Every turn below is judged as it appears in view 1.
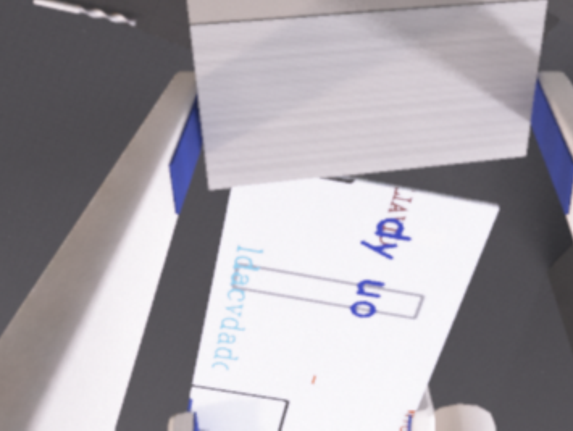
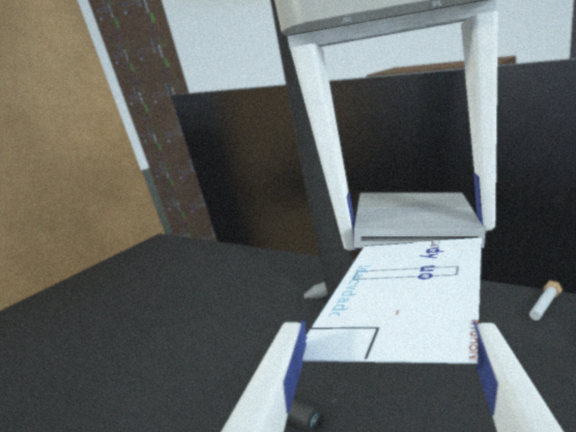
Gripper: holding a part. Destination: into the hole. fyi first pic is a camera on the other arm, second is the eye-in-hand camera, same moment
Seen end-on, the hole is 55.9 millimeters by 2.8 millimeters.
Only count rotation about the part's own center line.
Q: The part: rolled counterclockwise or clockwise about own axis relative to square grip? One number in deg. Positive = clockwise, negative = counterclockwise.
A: 10
